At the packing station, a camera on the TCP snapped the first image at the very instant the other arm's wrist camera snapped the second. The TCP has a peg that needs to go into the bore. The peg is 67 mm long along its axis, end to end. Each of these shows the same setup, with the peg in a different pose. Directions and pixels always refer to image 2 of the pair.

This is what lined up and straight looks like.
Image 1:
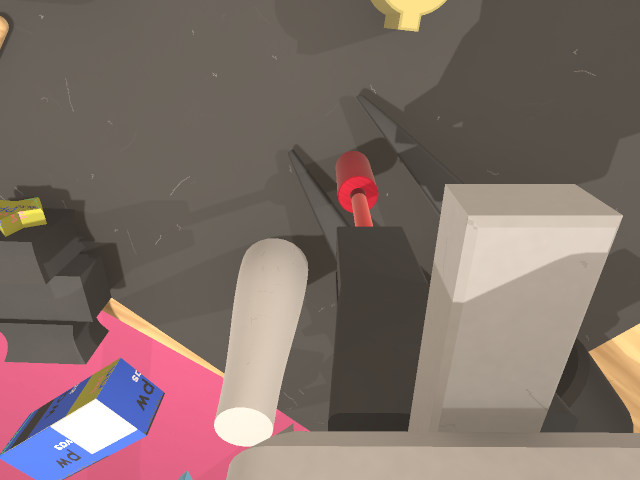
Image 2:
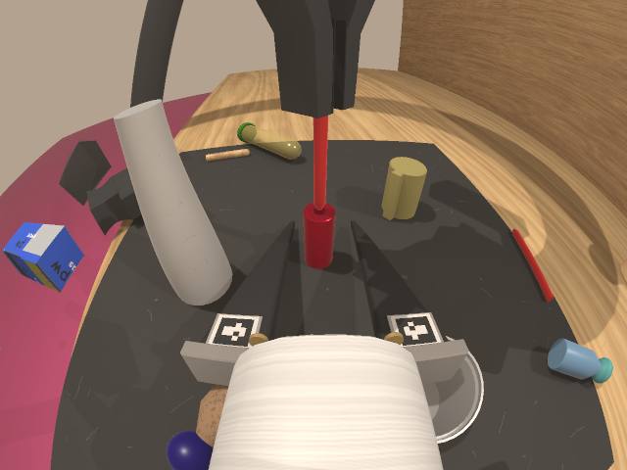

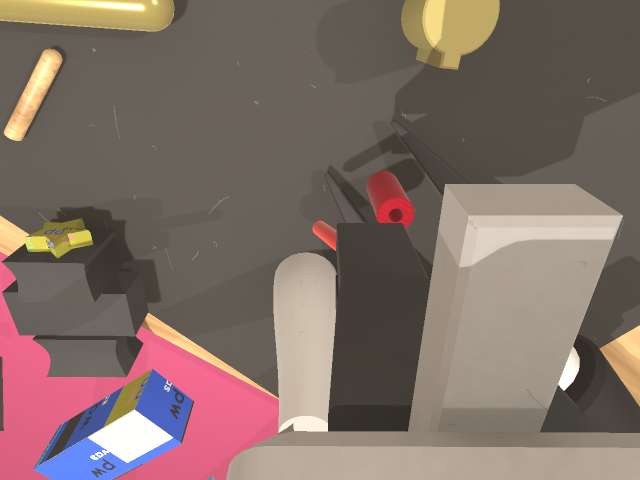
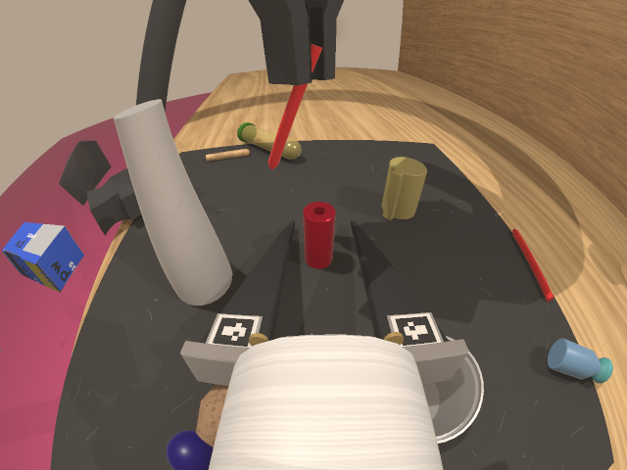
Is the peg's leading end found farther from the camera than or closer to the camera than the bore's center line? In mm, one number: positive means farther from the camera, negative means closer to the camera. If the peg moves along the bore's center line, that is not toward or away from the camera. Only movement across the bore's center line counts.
24.9

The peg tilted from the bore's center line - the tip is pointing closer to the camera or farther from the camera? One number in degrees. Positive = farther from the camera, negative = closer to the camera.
5
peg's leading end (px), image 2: (271, 167)

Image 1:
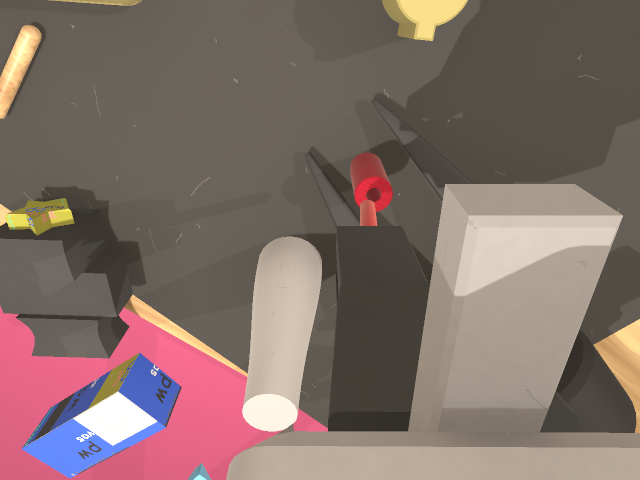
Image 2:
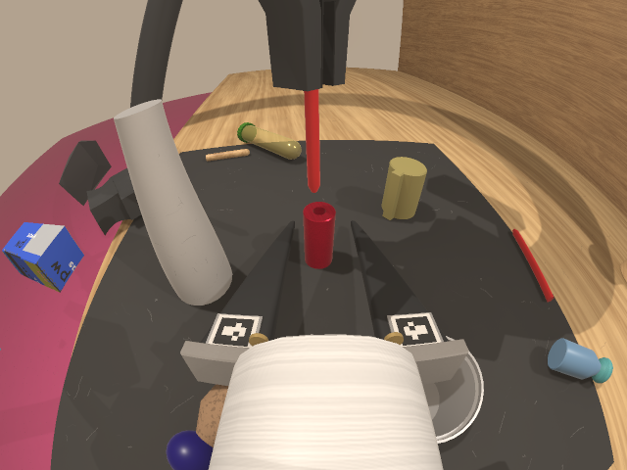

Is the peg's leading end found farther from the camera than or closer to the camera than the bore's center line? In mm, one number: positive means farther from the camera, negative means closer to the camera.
2.5

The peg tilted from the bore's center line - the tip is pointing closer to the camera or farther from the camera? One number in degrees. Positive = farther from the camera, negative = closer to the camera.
-5
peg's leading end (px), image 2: (314, 191)
